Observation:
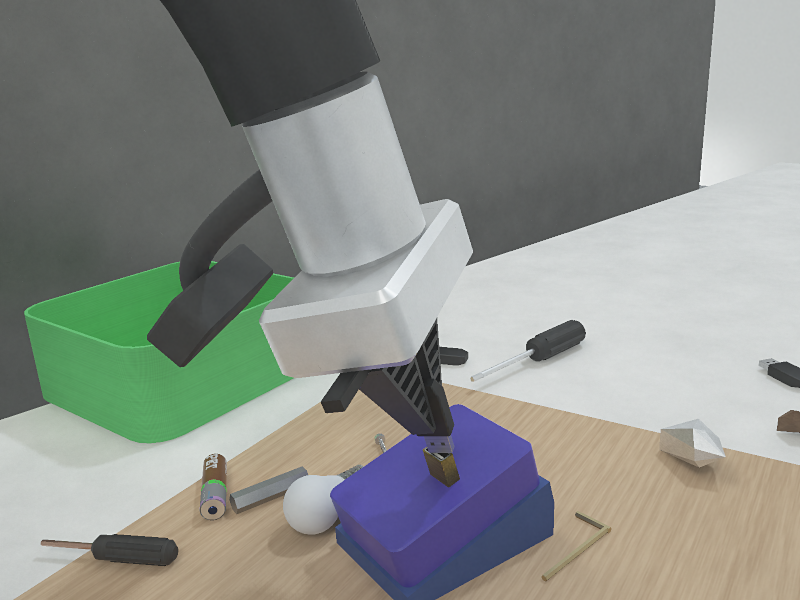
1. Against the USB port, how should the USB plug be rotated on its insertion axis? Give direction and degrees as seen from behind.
Clockwise 36.3°

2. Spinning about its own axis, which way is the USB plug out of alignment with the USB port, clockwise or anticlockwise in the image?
It's out anticlockwise.

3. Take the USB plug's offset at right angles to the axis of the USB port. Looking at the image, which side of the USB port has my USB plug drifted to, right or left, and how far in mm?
Right, 2 mm
